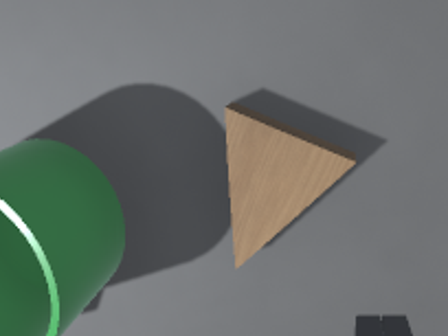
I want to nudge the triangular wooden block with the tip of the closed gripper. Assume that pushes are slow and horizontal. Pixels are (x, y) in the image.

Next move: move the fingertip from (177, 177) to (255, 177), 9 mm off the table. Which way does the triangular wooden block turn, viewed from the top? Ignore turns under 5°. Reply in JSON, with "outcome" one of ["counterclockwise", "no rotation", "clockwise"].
{"outcome": "no rotation"}
